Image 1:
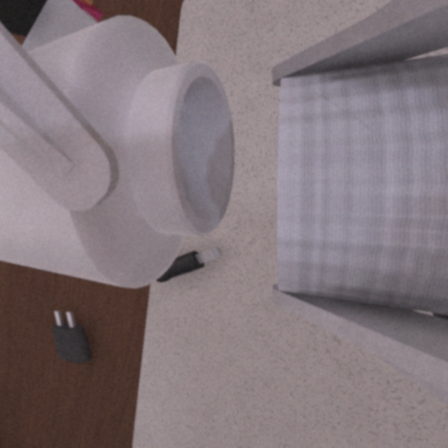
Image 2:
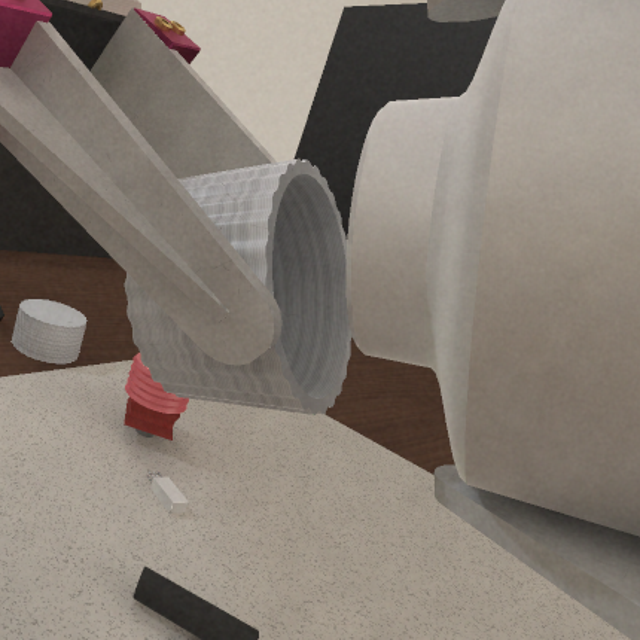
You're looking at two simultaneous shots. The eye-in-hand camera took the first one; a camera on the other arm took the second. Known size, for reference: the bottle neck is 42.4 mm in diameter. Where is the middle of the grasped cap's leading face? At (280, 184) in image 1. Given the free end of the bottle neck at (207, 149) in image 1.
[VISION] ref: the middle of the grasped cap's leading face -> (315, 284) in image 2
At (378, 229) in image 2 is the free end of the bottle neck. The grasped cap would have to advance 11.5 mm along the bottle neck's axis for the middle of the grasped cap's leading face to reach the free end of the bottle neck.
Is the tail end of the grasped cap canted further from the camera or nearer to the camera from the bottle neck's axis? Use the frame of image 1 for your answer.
further
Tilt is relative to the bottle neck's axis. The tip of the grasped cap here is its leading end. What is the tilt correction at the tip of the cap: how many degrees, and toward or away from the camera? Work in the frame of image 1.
10° away from the camera
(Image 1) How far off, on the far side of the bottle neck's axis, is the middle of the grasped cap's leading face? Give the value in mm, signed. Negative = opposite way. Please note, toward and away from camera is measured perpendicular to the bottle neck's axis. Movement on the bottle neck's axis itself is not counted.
12.5
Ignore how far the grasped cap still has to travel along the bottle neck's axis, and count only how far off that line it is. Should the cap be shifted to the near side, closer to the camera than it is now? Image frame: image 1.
Yes
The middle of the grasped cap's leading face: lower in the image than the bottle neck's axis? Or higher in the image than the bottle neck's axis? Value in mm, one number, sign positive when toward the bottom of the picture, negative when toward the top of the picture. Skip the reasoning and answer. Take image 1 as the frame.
9.4
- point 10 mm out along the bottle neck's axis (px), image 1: (258, 145)
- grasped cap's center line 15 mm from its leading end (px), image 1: (369, 184)
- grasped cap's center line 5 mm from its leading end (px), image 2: (289, 284)
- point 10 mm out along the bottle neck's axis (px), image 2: (314, 225)
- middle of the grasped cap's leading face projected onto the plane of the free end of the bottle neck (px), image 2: (384, 292)
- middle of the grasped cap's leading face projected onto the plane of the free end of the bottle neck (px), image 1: (225, 185)
